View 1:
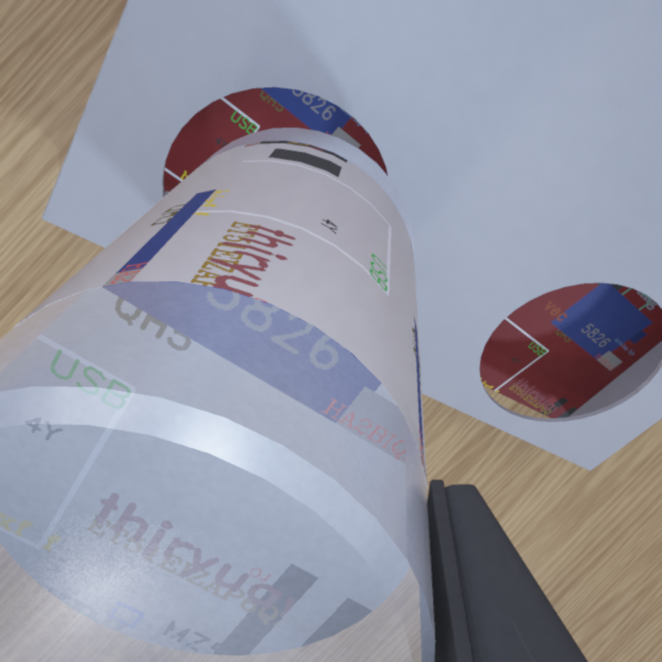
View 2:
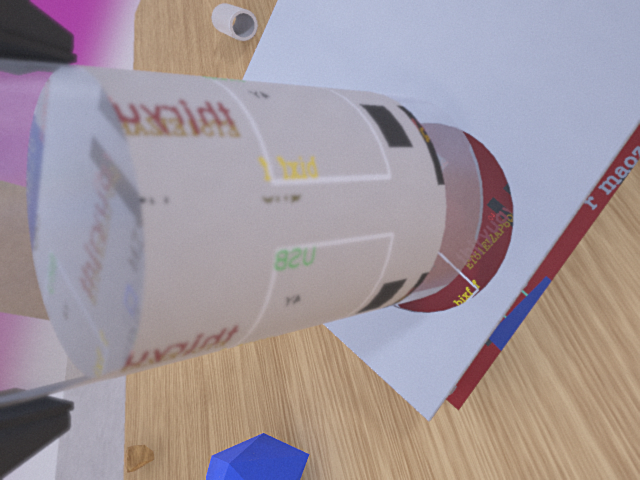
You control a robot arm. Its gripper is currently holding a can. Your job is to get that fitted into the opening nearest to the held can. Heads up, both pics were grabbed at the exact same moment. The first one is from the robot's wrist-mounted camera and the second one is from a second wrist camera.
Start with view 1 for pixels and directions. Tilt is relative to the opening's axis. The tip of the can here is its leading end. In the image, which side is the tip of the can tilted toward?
Right
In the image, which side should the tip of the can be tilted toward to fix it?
Left
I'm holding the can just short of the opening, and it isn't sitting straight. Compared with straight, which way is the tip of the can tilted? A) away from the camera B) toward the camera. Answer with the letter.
A
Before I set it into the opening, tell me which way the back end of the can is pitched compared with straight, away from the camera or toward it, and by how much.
Toward the camera by 12°
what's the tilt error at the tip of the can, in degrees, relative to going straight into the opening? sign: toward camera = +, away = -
-12°
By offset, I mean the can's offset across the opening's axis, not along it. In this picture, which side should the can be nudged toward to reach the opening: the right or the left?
It should be nudged toward the left.
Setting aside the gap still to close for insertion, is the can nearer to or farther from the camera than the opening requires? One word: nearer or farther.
farther
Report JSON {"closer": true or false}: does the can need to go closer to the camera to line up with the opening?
{"closer": true}
